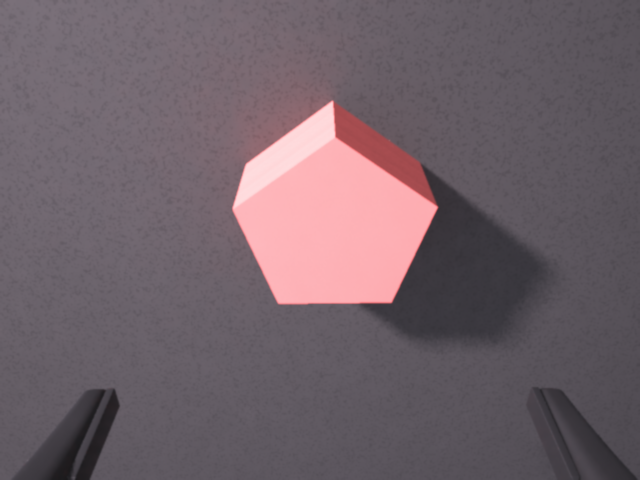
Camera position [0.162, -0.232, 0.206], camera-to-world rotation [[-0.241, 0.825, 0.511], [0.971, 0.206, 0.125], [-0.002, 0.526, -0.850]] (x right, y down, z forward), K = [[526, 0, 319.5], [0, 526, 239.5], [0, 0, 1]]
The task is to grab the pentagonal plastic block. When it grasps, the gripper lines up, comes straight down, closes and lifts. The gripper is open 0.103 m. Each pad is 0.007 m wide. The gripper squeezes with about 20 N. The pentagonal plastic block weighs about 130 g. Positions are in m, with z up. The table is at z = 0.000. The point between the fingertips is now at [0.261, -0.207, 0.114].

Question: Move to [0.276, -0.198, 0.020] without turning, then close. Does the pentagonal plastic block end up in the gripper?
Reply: Yes.

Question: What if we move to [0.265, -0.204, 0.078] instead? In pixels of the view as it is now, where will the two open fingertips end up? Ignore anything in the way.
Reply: [163, 316] and [491, 315]

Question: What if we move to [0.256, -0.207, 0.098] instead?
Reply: [138, 338] and [516, 337]
